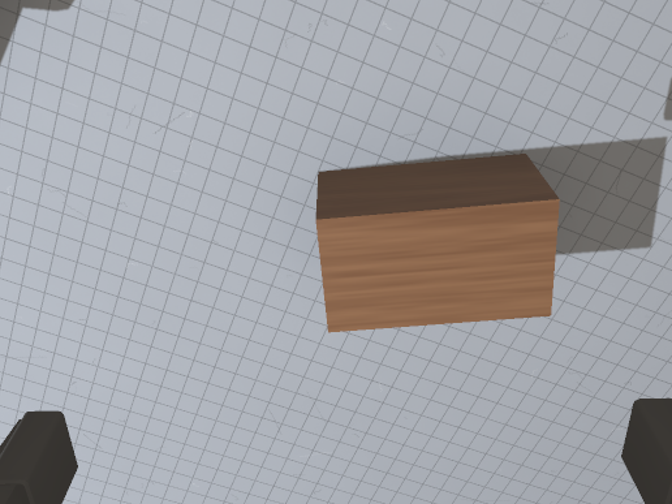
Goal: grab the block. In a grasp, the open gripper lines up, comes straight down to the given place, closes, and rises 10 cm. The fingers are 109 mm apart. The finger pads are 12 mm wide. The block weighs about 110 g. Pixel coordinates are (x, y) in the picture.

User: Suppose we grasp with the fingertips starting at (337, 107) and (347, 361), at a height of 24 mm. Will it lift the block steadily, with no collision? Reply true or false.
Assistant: true
